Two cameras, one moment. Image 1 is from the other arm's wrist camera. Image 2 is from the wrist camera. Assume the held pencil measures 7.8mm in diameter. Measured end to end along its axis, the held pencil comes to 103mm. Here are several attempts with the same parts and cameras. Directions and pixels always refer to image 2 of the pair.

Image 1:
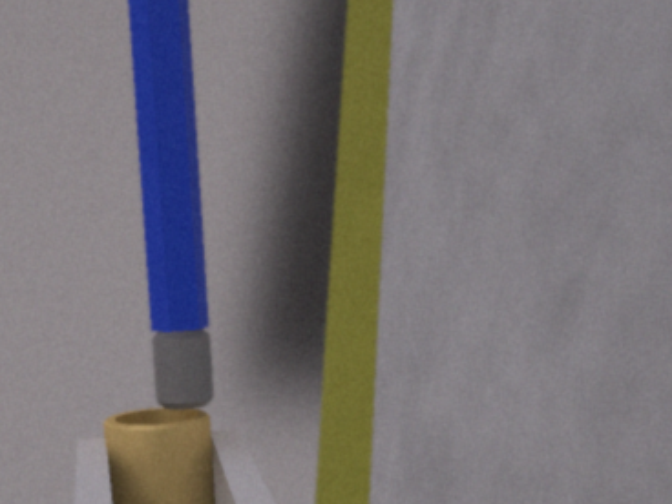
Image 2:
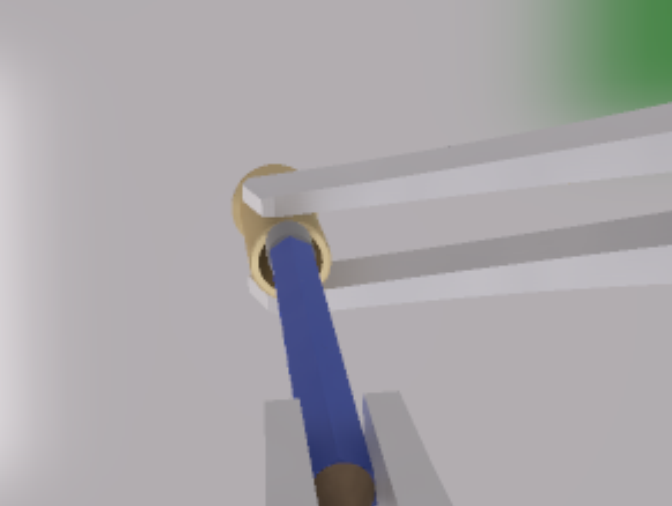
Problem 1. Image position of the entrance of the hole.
(290, 261)

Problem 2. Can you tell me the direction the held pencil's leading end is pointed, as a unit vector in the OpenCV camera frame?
[-0.08, -0.31, 0.95]

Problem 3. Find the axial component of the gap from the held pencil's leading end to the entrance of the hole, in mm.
1.0

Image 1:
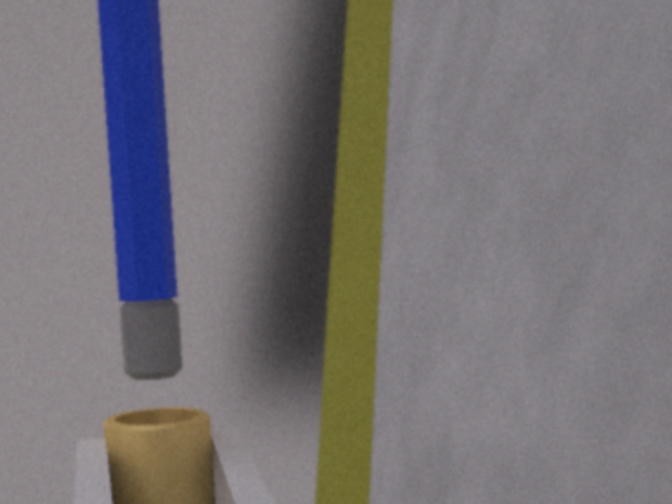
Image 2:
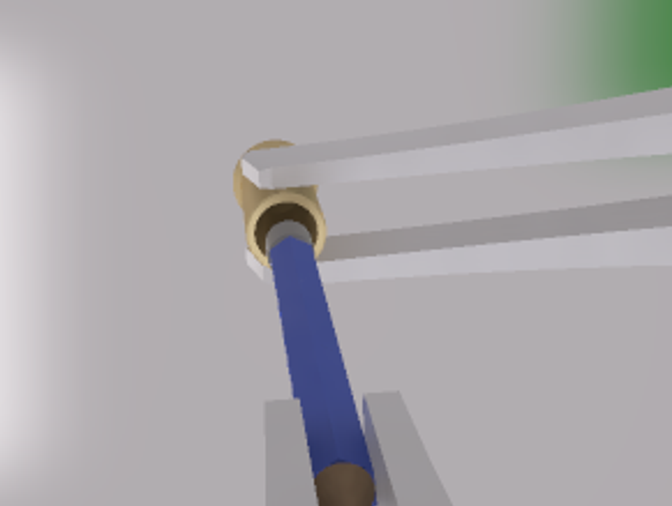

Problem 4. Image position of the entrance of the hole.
(286, 233)

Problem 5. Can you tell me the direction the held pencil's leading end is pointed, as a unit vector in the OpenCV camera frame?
[-0.08, -0.31, 0.95]

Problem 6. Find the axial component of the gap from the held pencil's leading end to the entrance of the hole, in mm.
5.4
